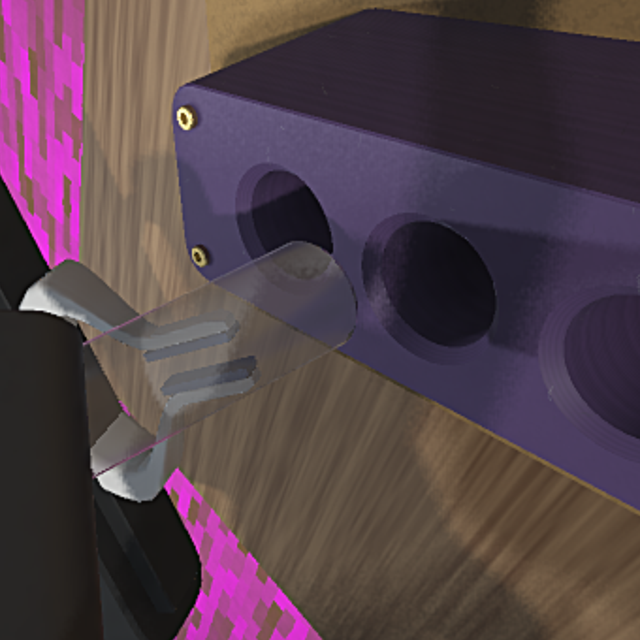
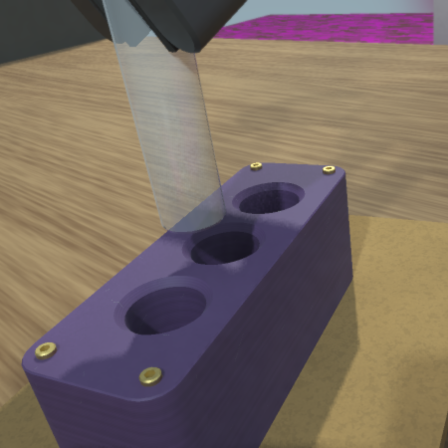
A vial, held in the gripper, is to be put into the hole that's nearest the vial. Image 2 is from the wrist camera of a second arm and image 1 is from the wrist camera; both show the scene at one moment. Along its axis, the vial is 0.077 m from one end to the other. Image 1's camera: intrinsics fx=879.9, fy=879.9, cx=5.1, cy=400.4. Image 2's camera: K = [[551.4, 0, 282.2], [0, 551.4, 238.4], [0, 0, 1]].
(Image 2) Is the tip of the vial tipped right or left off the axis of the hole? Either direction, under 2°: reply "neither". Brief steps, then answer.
Tip at (194, 219)
30 mm back along its center line: (165, 94)
If it were straight, that would be at (166, 94)
The difference has a component of 0.6 px left
At about 4.79 px/mm, that's 0.6 / 4.79 = 0.1 mm
Its rear end leans asin(0.1 / 30) = 0° that way
So: neither
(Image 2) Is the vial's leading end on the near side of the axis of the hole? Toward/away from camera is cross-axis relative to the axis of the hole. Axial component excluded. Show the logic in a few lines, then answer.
Image 2: tip at (194, 219), hole at (223, 242)
Image 1: tip at (318, 292), hole at (424, 290)
Let g be the gap along the axis, d the offset away from image 2's camera, and s the offset to the right in image 2
s ≈ -5.9 mm
In image 2 it looks 6.6 mm out along the axis: 0.88 g + 0.47 d + 0.01 s = 6.6
In image 1 it looks 11.2 mm out along the axis: 0.76 g - 0.65 d + 0.09 s = 11.2
Solving: g = 10.6 mm, d = -5.7 mm
So: yes
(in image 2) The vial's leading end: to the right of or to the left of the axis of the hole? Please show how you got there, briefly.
Tip at (194, 219), hole at (223, 242)
Gap along the axis ≈ 10.6 mm
Pushed straight in, it lands at (203, 257)
Its miss has a component of 23.5 px left
Scale that way ≈ 4.0 px/mm
Offset = 23.5 / 4.0 = 5.9 mm
So: left
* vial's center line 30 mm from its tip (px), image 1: (134, 386)
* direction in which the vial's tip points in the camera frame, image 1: [0.87, -0.43, 0.26]
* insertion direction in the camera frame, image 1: [0.86, -0.43, 0.26]
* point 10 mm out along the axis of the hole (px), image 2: (216, 207)
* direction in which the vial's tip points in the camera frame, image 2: [0.13, 0.87, 0.48]
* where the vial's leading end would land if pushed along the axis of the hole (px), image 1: (377, 261)
